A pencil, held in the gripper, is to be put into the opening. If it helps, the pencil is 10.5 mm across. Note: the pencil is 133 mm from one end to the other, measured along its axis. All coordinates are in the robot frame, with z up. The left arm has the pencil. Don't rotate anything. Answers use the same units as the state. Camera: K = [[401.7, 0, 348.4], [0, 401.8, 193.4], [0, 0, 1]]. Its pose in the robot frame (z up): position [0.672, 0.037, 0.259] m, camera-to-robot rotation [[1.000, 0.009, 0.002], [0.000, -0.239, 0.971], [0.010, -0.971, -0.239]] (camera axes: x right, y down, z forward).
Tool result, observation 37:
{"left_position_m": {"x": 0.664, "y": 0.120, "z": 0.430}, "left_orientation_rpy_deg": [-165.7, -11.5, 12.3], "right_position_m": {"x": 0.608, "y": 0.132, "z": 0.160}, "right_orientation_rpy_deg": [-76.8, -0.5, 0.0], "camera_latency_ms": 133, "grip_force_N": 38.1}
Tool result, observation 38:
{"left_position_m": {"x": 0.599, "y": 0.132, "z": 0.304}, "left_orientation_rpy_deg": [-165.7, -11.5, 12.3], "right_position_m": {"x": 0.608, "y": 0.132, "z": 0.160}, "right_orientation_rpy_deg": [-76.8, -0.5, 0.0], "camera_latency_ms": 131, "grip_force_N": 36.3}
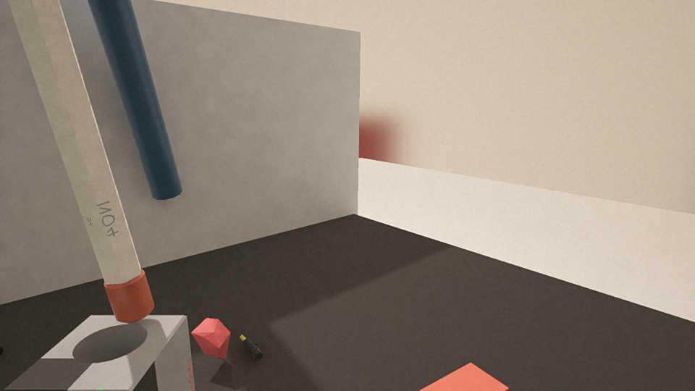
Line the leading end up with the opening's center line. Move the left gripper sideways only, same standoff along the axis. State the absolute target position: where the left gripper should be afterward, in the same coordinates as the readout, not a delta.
{"x": 0.597, "y": 0.122, "z": 0.304}

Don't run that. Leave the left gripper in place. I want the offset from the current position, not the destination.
{"x": 0.000, "y": 0.000, "z": 0.000}

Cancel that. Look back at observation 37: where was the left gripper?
{"x": 0.664, "y": 0.120, "z": 0.430}
